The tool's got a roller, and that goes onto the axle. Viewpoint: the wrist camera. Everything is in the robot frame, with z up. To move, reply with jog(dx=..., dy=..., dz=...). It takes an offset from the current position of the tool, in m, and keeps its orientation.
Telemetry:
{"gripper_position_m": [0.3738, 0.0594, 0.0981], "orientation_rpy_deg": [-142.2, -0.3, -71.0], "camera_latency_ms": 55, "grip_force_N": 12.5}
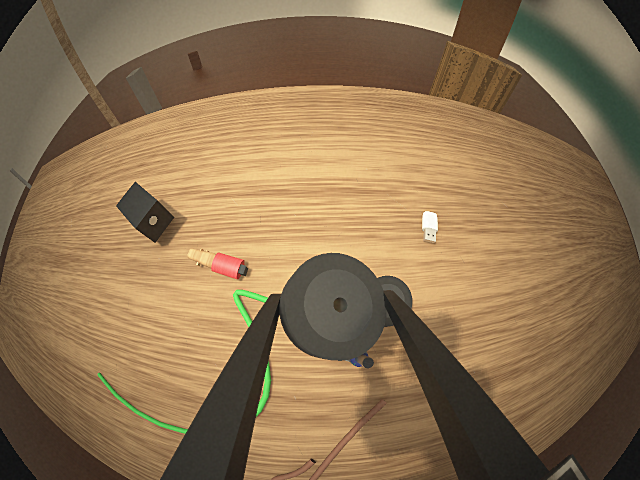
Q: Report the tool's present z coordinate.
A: 0.0981

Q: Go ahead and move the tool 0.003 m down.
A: jog(dx=0.0000, dy=0.0000, dz=-0.0030)
